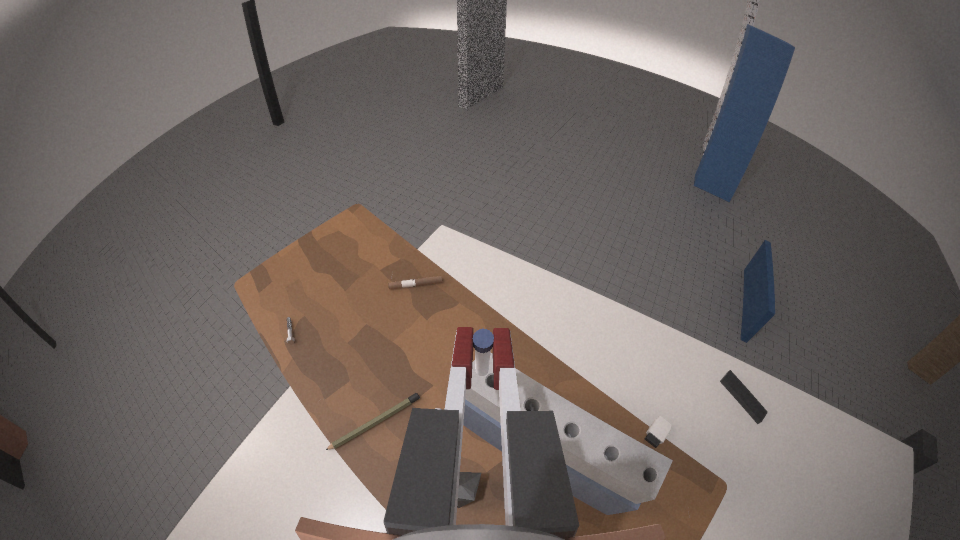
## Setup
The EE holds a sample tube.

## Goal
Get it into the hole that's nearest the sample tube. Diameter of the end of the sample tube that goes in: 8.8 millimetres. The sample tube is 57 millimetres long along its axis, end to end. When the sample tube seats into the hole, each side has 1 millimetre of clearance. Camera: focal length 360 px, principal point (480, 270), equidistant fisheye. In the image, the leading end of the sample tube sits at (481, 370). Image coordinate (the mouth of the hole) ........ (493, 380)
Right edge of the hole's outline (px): (501, 381)
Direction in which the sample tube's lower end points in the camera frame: [-0.01, 0.54, 0.84]
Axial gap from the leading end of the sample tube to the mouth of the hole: 29 mm
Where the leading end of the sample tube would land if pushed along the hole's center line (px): (481, 386)
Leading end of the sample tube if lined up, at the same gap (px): (495, 363)
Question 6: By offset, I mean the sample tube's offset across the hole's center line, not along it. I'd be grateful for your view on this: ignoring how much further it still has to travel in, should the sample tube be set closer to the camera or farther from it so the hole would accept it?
farther
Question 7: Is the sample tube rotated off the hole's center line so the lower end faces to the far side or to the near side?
Far side
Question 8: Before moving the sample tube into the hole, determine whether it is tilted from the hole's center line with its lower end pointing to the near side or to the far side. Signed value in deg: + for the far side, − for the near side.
8
